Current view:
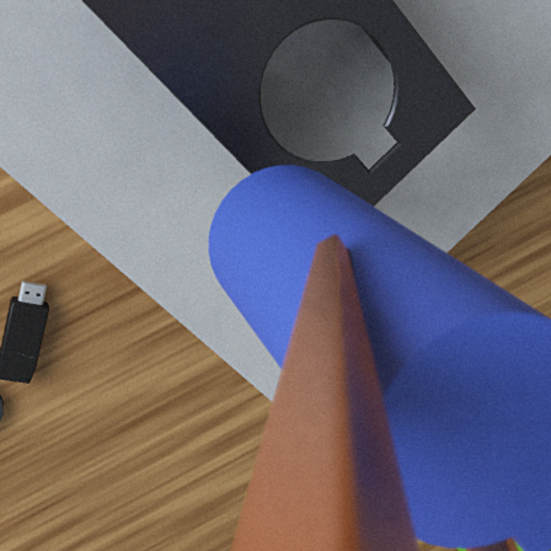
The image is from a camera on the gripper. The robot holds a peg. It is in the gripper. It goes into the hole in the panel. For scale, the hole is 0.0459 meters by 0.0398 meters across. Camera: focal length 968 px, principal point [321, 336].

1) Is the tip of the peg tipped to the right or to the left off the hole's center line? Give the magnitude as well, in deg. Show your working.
Tip at [283, 241]
50 mm back along its center line: [351, 305]
If it were straight, that would be at [347, 323]
The difference has a component of 4.4 px to the right
At about 4.71 px/mm, that's 4.4 / 4.71 = 0.9 mm
Its back end leans asin(0.9 / 50) = 1° that way, so its tip points to the left
=> 1° left
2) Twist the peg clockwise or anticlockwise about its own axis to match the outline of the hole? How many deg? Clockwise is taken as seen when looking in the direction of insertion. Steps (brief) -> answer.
Across its tip, its midline runs from [222, 286] to [344, 196]
Matched to the hole, that would run from [230, 295] to [337, 187]
So it's rolled about 10° clockwise
=> 10° anticlockwise
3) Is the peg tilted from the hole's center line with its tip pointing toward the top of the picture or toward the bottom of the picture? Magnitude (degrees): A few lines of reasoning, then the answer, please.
Tip at [283, 241]
50 mm back along its center line: [351, 305]
If it were straight, that would be at [347, 323]
The difference has a component of 17.6 px toward the top of the picture
At about 4.48 px/mm, that's 17.6 / 4.48 = 3.9 mm
Its back end leans asin(3.9 / 50) = 4° that way, so its tip points toward the bottom of the picture
=> 4° down
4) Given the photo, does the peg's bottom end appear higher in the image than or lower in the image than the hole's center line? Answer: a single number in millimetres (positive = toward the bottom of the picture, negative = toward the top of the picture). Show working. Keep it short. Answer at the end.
Tip at [283, 241], hole at [329, 93]
Gap along the axis ≈ 42.7 mm
Pushed straight in, it lands at [245, 191]
Its miss has a component of 91.4 px toward the bottom of the picture
Scale that way ≈ 3.48 px/mm
Offset = 91.4 / 3.48 = 26.3 mm
=> +26.3
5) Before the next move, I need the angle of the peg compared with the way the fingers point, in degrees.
19
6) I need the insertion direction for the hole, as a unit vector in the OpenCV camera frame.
[-0.29, -0.42, 0.86]
